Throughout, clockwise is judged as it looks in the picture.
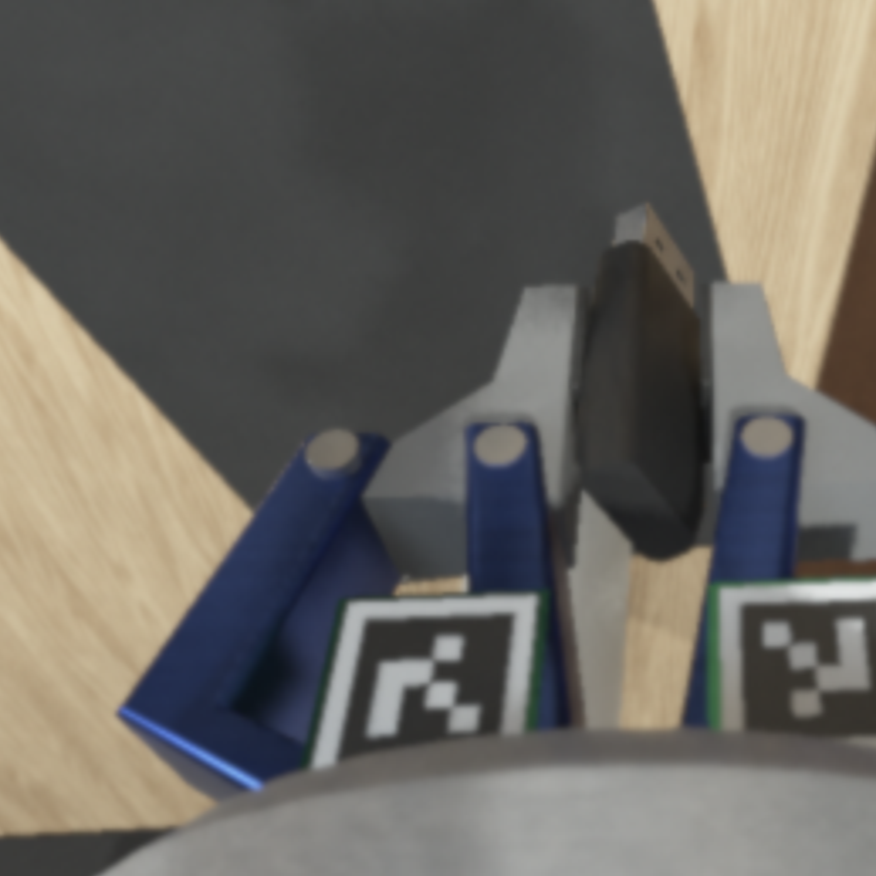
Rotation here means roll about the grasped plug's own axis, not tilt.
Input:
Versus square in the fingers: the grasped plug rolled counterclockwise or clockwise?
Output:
Counterclockwise
